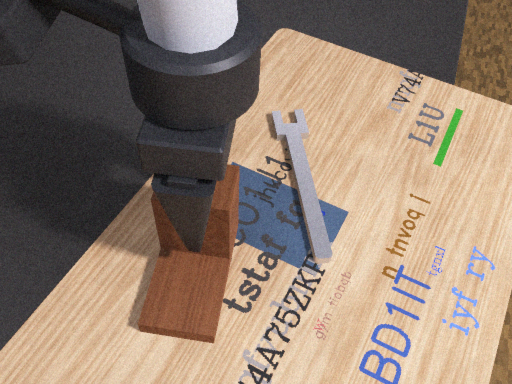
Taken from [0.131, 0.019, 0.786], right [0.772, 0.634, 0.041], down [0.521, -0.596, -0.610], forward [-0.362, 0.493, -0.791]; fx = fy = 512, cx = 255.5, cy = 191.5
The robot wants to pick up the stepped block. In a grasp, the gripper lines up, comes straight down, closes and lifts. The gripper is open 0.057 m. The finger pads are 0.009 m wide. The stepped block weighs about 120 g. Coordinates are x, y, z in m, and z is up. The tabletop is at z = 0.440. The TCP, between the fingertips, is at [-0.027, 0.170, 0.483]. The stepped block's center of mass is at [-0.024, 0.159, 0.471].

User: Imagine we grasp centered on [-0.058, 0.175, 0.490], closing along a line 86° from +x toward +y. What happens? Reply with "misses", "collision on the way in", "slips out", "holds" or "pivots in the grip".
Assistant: slips out
